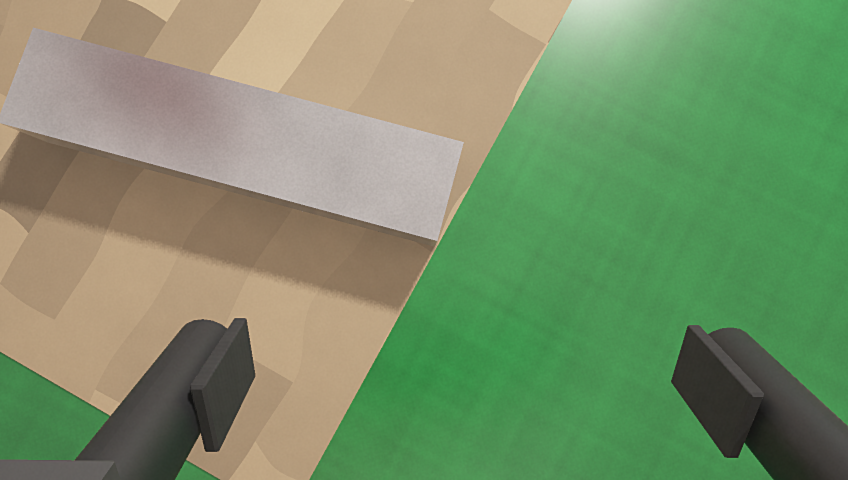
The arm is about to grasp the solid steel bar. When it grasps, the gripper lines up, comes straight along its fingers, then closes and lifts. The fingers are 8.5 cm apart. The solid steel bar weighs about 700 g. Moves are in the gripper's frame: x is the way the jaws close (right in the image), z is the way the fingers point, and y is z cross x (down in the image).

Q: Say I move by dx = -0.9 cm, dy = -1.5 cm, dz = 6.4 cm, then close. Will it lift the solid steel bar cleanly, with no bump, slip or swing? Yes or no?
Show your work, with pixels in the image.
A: Open fingertips: [285, 179] and [557, 185]
Their height above the table: 1.8 cm
Way in: a finger hits the solid steel bar at [281, 198].
Answer: No

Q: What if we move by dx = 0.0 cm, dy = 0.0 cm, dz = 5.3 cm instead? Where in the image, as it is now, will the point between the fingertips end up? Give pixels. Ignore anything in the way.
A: [450, 241]

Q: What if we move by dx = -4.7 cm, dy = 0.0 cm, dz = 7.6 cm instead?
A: [311, 212]

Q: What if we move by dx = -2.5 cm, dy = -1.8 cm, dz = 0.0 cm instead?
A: [333, 268]

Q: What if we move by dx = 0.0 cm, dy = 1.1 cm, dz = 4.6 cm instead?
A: [450, 283]

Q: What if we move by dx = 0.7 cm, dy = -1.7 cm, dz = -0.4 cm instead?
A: [513, 288]
